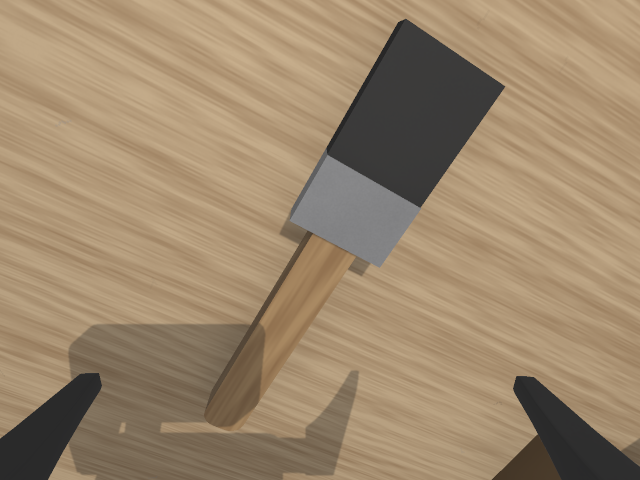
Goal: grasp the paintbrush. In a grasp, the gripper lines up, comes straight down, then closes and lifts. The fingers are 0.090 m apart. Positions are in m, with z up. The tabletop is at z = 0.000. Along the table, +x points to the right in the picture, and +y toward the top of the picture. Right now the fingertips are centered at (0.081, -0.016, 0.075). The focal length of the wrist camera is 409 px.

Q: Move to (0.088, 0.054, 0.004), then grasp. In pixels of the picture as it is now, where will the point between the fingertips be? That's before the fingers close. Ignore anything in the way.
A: (331, 42)

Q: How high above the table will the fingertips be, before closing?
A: 0.004 m

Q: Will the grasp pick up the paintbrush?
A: No
